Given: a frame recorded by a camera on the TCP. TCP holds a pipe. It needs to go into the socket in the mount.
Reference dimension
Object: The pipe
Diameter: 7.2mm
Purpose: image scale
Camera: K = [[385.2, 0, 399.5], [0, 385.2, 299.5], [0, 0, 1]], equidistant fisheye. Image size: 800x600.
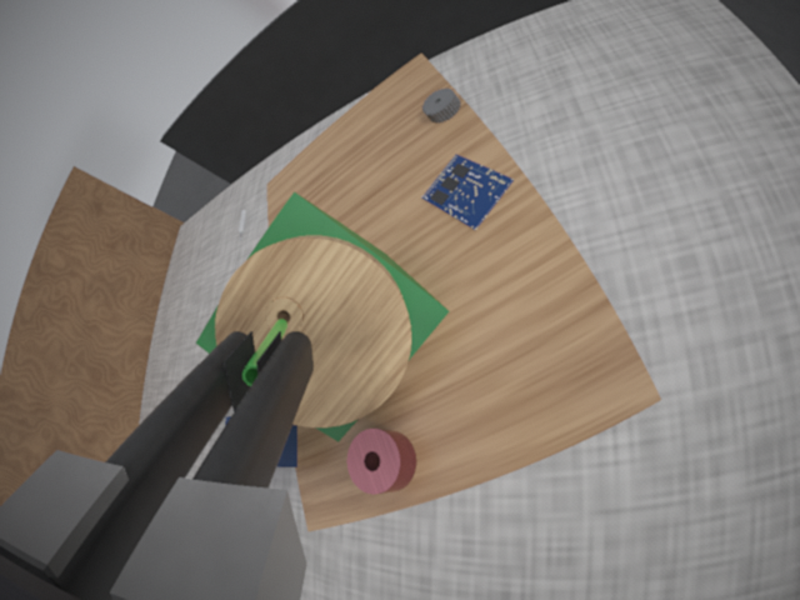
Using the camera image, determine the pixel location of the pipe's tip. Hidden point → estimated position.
(281, 325)
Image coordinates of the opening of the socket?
(283, 317)
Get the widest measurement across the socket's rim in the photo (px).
14
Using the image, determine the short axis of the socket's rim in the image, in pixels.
13
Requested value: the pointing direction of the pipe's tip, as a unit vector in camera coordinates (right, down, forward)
[-0.22, -0.08, 0.97]
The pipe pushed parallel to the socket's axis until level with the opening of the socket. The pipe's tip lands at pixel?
(284, 321)
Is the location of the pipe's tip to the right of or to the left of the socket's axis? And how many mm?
0 mm
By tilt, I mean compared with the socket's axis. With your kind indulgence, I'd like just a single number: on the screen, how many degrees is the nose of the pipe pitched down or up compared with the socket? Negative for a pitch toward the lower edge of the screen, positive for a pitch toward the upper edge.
-8°
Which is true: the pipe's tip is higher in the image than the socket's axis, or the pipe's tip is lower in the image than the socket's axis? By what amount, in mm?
3 mm lower
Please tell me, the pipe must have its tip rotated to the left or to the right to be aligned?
To the right.
